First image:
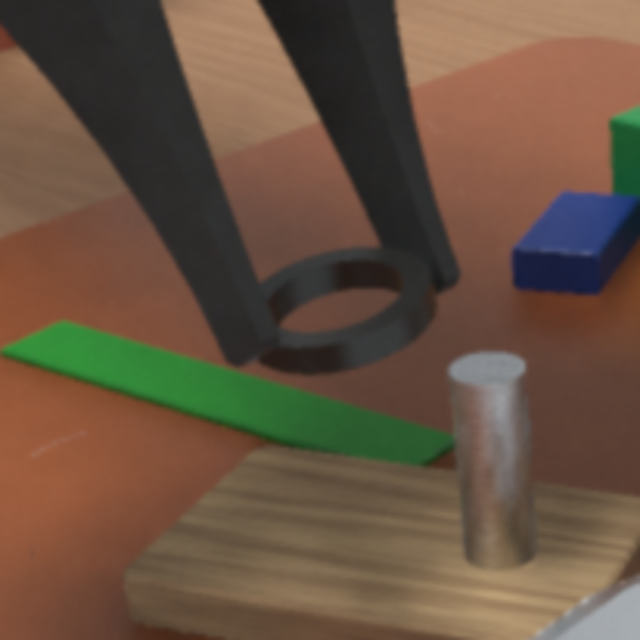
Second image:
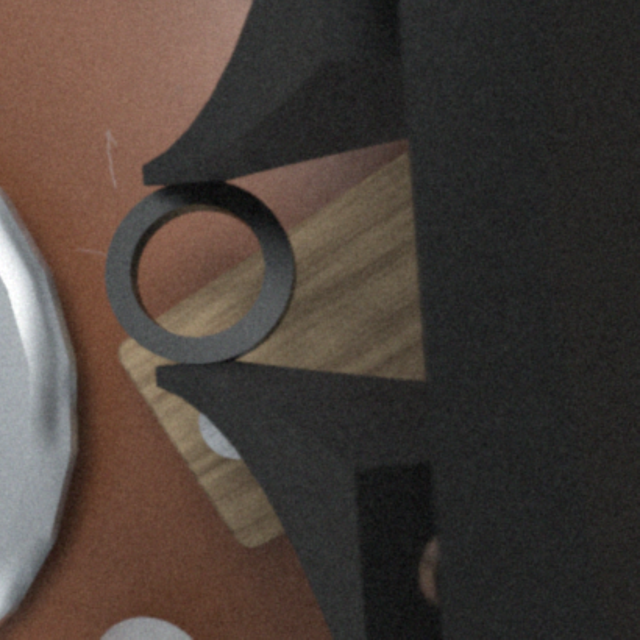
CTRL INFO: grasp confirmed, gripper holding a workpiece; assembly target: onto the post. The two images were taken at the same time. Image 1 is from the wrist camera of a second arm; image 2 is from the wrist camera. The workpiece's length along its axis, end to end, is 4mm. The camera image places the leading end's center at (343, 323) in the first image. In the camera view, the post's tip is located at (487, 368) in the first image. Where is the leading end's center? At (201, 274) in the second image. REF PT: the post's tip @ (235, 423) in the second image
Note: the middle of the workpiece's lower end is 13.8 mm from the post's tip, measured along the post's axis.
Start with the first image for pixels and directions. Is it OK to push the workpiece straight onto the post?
No. Tilt the workpiece's back end 8 deg right and 5 deg away from the camera, pivoting on its leading end. Move the workpiece 18.2 mm right and 12.7 mm away from the camera. Then guide it straight on.
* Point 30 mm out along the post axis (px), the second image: (195, 462)
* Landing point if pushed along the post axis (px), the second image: (218, 273)
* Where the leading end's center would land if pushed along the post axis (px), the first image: (354, 421)
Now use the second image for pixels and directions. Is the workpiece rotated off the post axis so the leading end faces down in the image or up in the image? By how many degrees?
10 deg down
